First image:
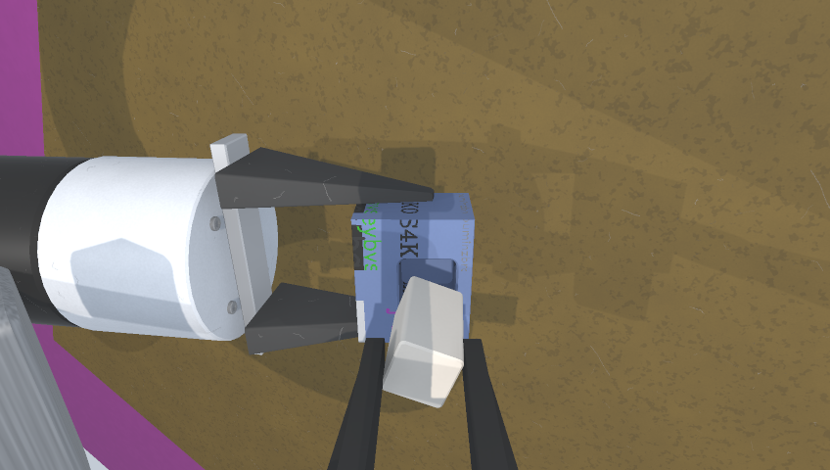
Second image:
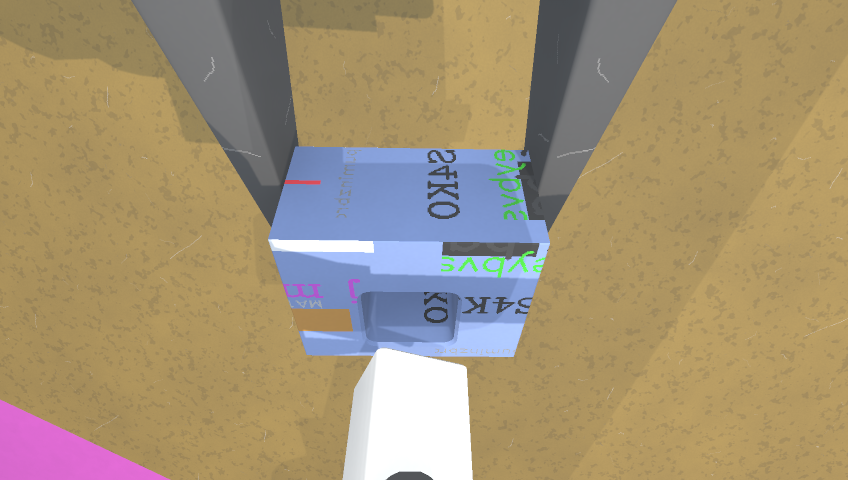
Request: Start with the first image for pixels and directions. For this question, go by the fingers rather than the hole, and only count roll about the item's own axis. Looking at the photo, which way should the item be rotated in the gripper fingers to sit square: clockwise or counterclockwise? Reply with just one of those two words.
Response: counterclockwise
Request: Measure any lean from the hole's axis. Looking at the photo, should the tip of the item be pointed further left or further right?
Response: It should be pointed further left.
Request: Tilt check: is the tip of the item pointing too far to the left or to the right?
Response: right
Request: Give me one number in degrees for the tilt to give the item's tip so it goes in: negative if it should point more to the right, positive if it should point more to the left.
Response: +3°
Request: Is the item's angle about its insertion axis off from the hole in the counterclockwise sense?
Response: No.
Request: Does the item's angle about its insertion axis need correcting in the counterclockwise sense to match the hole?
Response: Yes.
